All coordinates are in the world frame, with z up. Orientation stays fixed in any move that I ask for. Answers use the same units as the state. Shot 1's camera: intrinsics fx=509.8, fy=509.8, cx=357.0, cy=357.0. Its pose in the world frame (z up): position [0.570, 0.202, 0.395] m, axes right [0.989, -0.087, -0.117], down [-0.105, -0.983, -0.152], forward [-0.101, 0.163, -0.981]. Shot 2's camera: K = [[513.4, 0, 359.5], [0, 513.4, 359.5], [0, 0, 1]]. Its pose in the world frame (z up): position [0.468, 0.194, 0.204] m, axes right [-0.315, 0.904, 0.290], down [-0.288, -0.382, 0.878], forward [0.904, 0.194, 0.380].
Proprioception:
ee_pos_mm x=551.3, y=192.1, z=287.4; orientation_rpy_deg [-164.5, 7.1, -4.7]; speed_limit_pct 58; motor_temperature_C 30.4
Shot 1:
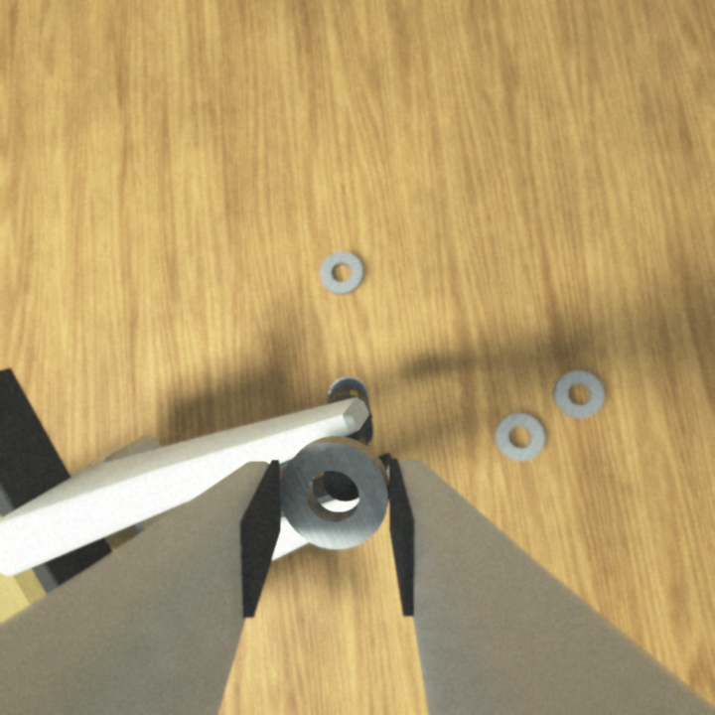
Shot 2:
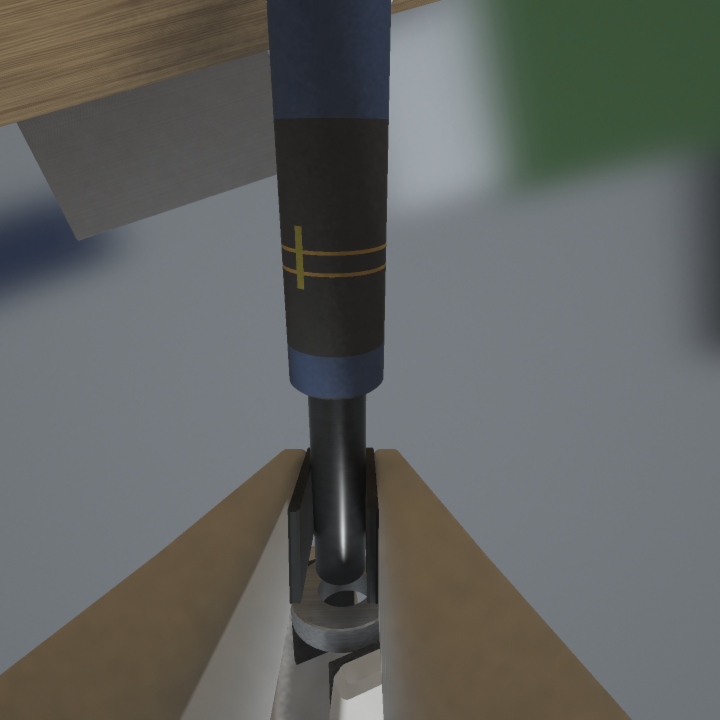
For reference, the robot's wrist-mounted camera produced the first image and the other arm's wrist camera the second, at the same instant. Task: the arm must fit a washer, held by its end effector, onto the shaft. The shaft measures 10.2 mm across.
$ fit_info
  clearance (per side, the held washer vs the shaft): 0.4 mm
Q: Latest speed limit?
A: 58%
